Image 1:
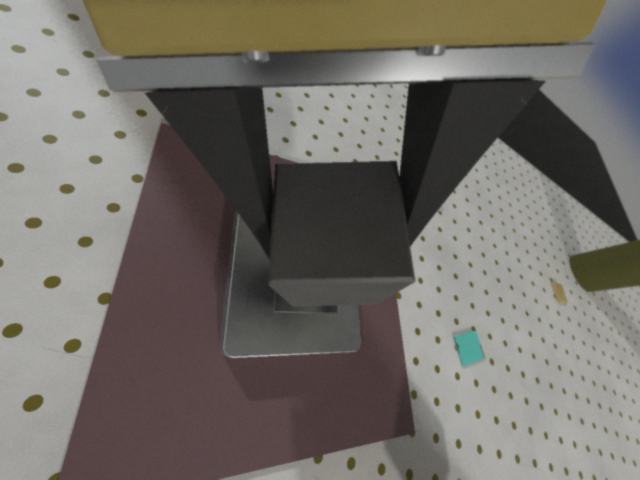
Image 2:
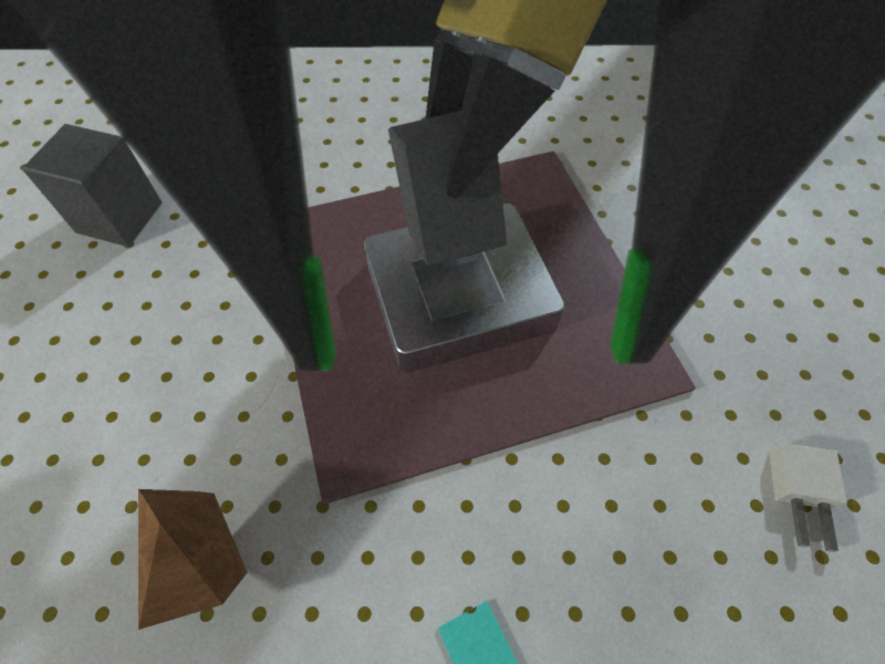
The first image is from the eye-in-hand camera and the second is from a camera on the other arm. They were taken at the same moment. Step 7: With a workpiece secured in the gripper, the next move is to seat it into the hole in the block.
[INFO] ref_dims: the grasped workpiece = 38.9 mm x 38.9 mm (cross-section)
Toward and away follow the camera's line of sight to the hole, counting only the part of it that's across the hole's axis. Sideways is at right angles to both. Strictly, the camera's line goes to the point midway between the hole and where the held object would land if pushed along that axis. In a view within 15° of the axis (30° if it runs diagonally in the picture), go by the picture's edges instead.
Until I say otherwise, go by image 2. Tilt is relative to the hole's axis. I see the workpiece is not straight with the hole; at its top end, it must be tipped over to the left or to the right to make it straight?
It must be tipped to the right.

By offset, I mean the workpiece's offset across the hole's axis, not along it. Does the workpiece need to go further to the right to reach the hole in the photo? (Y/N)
Y

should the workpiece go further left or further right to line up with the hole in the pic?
further right

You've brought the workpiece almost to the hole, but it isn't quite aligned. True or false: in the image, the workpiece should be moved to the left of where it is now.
False

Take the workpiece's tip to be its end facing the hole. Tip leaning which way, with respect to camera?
Toward the camera.

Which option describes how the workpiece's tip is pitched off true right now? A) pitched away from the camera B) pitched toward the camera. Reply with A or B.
B
